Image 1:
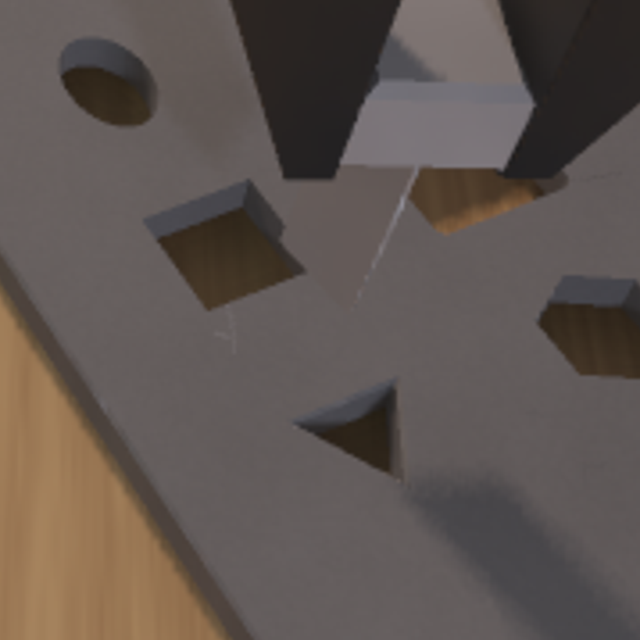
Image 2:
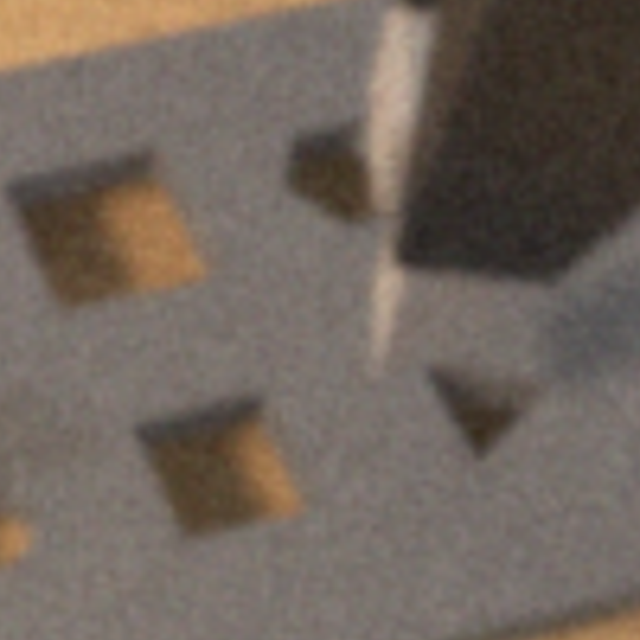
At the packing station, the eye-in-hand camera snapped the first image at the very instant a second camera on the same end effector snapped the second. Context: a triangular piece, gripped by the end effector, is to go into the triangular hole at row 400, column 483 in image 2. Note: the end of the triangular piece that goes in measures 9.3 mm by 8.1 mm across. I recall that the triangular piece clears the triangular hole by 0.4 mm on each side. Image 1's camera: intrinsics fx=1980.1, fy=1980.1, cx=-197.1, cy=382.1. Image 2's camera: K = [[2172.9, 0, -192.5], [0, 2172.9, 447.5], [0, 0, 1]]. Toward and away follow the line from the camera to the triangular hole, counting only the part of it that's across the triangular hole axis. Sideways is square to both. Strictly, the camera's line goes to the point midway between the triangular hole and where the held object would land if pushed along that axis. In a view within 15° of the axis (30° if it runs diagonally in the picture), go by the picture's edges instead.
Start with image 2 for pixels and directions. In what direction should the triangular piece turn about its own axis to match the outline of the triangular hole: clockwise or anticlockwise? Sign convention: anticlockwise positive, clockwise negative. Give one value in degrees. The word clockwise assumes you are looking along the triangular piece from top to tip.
24
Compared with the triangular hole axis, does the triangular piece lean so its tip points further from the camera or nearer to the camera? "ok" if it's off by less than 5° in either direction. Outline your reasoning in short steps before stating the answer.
Tip at [409, 335]
10 mm back along its center line: [435, 247]
If it were straight, that would be at [439, 252]
The difference has a component of 4.5 px further from the camera
At about 10.26 px/mm, that's 4.5 / 10.26 = 0.4 mm
Its top leans asin(0.4 / 10) = 2° that way, so its tip points nearer to the camera
So: ok
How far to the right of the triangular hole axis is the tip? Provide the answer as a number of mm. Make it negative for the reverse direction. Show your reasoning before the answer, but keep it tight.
Tip at [409, 335], triangular hole at [483, 400]
Gap along the axis ≈ 11.8 mm
Pushed straight in, it lands at [377, 423]
Its miss has a component of 90.1 px to the left
Scale that way ≈ 12.6 px/mm
Offset = 90.1 / 12.6 = 7.2 mm
So: -7.2
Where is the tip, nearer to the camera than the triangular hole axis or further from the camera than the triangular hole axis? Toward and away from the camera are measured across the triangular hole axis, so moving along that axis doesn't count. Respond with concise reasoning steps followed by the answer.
Image 2: tip at [409, 335], triangular hole at [483, 400]
Image 1: tip at [338, 267], triangular hole at [365, 427]
Let g be the gap along the axis, d the offset away from image 2's camera, and s the offset to the right in image 2
s ≈ -7.1 mm
In image 2 it looks 2.6 mm out along the axis: 0.63 g + 0.78 d + 0.02 s = 2.6
In image 1 it looks -7.2 mm across the axis (right is positive): 0.99 d + 0.17 s = -7.2
Solving: g = 11.8 mm, d = -6.1 mm
So: Nearer
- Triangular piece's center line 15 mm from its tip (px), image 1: [389, 146]
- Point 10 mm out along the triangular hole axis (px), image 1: [393, 362]
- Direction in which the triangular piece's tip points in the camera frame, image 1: [-0.05, 0.59, 0.81]
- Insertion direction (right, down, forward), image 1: [0.00, 0.57, 0.82]
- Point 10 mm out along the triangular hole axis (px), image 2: [515, 326]
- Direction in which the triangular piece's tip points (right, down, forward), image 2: [0.02, 0.61, 0.79]
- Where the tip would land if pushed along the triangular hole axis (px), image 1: [309, 347]
